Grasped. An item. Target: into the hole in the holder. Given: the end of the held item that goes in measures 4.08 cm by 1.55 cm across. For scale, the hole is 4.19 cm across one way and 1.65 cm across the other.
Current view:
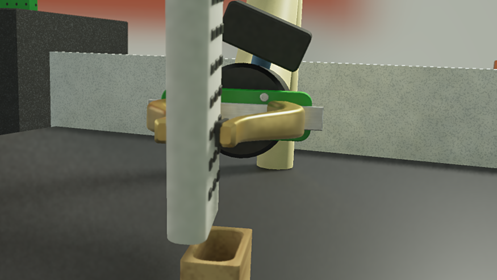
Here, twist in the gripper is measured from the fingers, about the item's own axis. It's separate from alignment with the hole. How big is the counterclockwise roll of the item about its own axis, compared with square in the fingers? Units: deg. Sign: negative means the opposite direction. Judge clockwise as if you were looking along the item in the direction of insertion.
1

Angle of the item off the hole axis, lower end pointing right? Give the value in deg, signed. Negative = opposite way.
1

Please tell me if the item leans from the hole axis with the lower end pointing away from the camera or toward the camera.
away

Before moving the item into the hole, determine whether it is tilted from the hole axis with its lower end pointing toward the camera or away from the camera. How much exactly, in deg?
8 degrees away

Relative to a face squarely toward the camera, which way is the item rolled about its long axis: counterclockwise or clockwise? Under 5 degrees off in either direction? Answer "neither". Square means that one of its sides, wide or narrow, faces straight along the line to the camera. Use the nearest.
clockwise

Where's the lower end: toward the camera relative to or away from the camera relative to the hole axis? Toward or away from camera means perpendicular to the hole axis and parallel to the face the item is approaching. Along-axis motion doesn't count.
toward

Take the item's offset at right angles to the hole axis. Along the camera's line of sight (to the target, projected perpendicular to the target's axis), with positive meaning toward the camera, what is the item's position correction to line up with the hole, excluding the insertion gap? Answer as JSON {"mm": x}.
{"mm": -5}
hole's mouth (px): [219, 243]
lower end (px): [194, 222]
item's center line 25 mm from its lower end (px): [194, 164]
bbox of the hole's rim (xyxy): [193, 228, 242, 261]
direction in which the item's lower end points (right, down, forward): [-0.03, 0.95, 0.32]
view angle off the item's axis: 65 degrees

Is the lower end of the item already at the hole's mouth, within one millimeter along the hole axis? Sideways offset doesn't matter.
no
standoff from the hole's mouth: 11 mm
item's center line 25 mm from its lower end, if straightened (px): [195, 162]
